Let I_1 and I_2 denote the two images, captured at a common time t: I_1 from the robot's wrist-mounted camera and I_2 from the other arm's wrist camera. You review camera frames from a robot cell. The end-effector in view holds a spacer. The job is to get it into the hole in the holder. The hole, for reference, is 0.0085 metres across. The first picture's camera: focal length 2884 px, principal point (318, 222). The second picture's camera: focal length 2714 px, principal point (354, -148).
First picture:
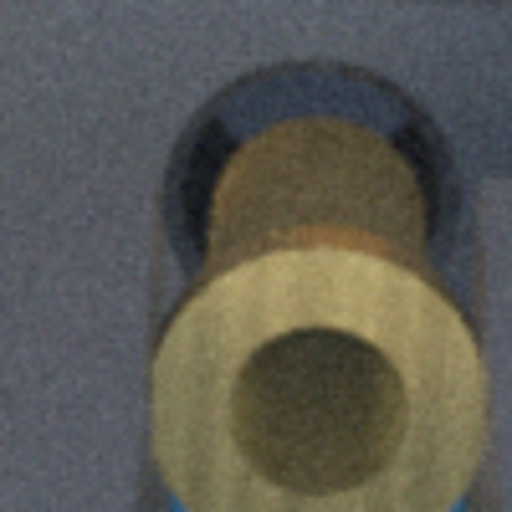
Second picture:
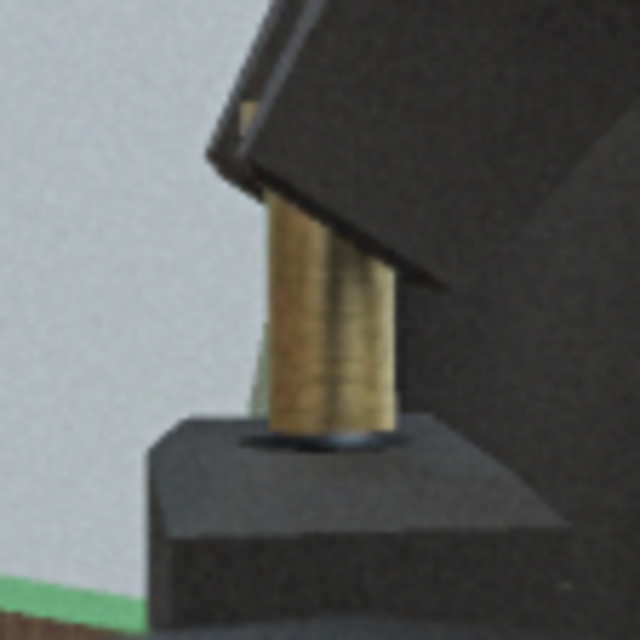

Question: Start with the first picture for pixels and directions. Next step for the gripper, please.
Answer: It's lined up and straight, so guide it straight in.
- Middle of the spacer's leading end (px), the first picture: (317, 217)
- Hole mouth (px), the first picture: (311, 202)
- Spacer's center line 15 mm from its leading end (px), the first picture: (318, 383)
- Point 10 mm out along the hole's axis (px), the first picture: (310, 303)
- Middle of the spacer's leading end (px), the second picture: (331, 426)
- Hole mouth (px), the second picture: (327, 441)
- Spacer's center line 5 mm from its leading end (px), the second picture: (330, 331)
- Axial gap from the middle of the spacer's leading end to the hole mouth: 1 mm
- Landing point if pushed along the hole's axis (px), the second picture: (331, 441)
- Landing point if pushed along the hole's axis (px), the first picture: (317, 210)
